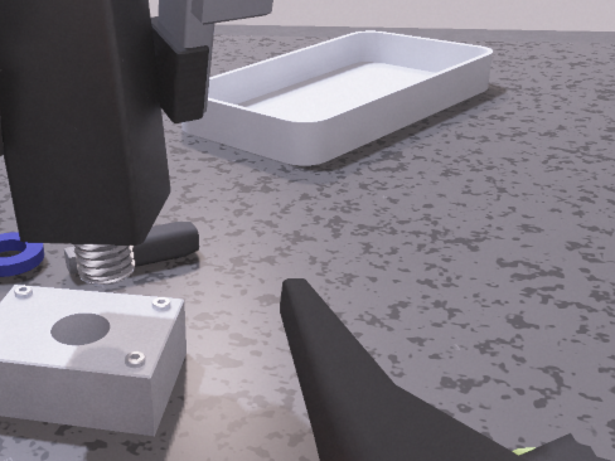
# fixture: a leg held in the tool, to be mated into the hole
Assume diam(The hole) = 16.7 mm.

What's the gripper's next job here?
Tilt the leg's tail end 3° to the right, pivoting on its bottom. Move the leg 0.89 cm to the left and 0.36 cm nearer to the camera. Then push it straight in.
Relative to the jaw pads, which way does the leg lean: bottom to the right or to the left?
Right
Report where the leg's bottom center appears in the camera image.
(106, 271)
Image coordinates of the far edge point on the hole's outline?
(79, 313)
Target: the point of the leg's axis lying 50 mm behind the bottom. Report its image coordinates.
(79, 96)
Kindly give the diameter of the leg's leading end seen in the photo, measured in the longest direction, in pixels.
53 px
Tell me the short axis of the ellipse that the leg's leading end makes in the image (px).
26 px
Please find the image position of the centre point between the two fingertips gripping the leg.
(78, 119)
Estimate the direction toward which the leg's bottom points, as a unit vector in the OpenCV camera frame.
[0.11, 0.88, 0.47]
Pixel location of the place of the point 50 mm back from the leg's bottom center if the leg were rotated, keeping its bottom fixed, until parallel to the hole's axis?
(90, 94)
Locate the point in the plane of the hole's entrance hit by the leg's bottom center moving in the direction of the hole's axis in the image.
(111, 318)
